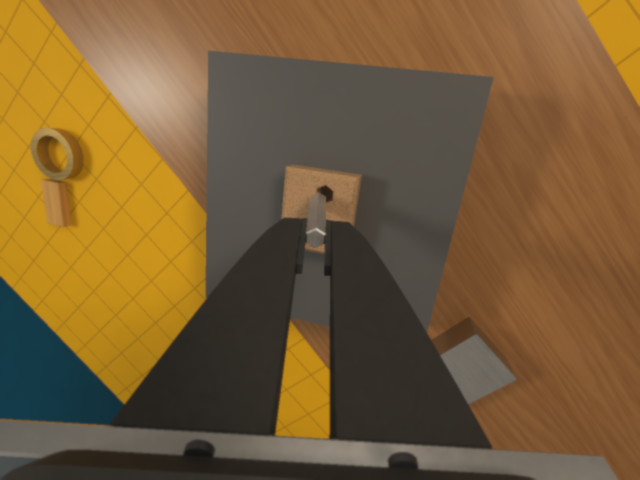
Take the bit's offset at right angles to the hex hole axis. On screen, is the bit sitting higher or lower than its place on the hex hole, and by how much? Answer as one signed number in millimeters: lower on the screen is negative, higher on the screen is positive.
-2.6 mm

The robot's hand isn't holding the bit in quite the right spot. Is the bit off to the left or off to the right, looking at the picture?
It's off to the left.

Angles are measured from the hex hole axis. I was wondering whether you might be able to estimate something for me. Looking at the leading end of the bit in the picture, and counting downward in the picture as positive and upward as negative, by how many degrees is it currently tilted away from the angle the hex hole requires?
-10.5°

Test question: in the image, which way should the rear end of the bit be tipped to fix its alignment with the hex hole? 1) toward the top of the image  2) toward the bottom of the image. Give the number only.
1

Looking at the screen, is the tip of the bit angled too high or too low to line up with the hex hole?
Too high

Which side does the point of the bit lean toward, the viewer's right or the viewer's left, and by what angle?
The viewer's left, 11.4°
